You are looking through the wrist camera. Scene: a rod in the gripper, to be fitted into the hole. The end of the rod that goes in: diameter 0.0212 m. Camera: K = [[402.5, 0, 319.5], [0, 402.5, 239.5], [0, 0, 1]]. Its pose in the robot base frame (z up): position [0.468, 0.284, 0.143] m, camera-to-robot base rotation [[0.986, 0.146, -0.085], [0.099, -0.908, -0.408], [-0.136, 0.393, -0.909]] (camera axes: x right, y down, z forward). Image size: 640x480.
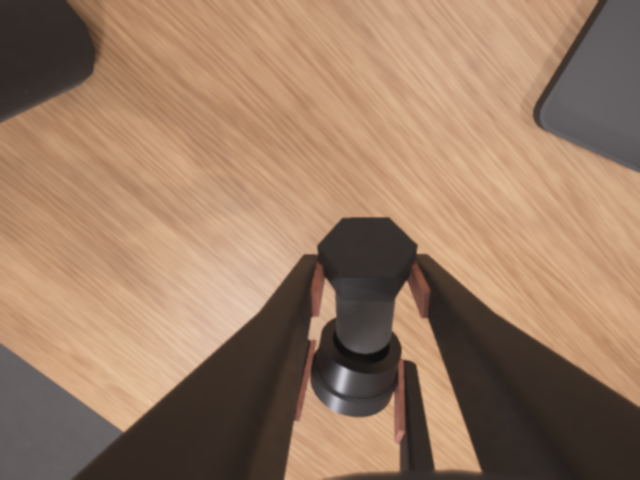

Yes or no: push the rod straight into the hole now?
No. Swing the rod's tail end 7 degrees right and 15 degrees to the far side, pivoting on its tip. Shift the rod 3 mm to the far side. Then push it straight in.

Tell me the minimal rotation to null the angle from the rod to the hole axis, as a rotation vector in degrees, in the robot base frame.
[-14, 1, -8]

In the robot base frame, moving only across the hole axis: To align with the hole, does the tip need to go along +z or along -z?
-z

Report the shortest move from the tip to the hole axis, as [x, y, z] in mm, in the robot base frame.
[0.5, 0.2, -2.7]
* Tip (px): (363, 329)
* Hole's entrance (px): (361, 341)
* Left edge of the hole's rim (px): (333, 333)
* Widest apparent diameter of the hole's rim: 59 px
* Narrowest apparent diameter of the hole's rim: 40 px
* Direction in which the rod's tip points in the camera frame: [0.05, 0.73, 0.68]
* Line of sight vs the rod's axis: 35 degrees

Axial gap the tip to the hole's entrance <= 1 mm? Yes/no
No
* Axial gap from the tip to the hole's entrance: 9 mm
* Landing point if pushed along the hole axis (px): (359, 346)
